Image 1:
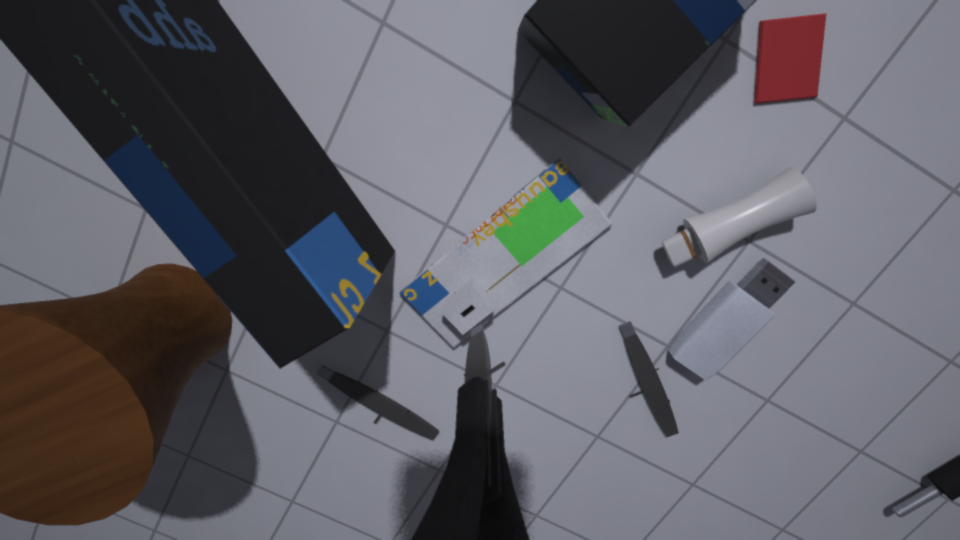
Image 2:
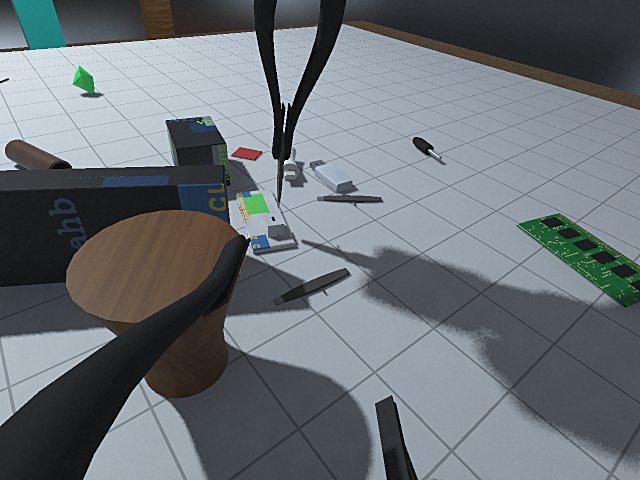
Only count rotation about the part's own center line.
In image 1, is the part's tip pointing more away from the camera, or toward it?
Away

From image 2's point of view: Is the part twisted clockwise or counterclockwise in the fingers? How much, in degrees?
0°
